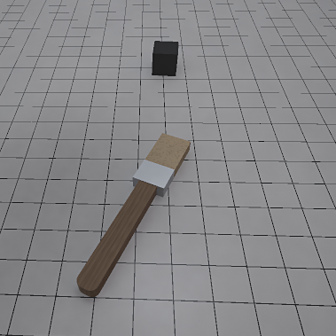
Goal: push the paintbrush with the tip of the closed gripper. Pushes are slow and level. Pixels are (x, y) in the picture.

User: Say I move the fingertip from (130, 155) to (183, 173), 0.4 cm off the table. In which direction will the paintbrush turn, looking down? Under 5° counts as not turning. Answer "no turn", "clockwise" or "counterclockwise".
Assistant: clockwise

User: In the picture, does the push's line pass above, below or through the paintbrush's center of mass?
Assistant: Above it

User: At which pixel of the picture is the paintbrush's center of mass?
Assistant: (143, 194)

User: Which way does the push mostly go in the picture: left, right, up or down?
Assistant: right
